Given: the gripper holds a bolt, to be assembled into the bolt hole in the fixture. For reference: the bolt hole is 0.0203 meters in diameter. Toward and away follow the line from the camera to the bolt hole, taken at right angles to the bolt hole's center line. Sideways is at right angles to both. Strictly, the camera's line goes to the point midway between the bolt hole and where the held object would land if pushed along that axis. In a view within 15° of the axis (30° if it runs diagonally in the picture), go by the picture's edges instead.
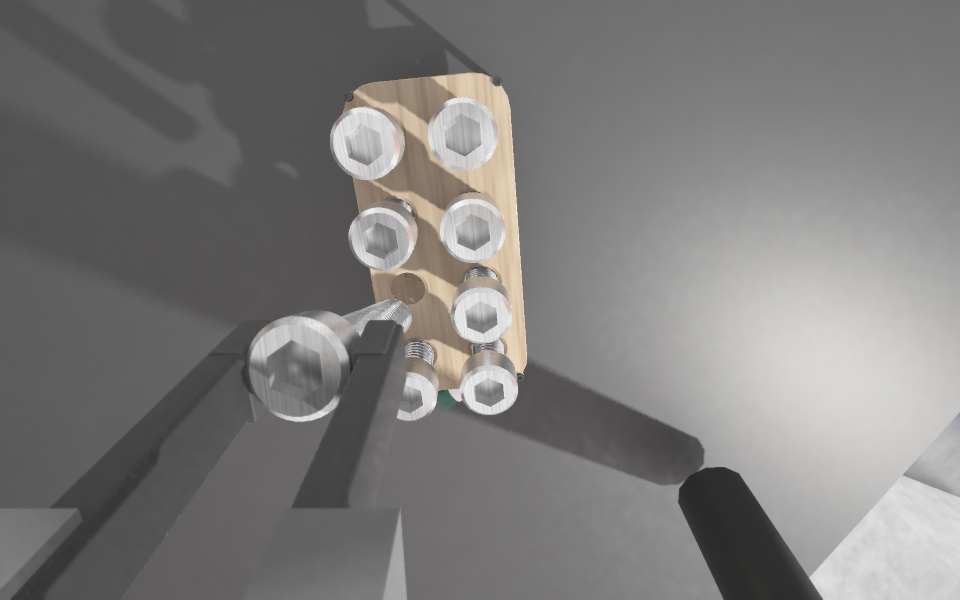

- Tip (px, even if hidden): x=393, y=317
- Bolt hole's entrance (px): x=407, y=289
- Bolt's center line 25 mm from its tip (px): x=381, y=323
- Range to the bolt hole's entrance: 31.0 cm
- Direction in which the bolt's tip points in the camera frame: [0.06, -0.09, 0.99]
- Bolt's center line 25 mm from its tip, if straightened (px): x=385, y=338
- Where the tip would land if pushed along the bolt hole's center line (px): x=403, y=291
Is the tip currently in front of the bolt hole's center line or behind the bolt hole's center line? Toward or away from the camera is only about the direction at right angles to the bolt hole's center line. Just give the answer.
Behind
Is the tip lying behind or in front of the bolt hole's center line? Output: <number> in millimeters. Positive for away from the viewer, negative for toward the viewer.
2
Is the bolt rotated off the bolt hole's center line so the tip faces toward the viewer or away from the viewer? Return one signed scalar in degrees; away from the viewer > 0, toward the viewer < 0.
14
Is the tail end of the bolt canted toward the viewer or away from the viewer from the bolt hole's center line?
Toward
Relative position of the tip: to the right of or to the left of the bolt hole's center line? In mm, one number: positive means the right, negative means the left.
-2
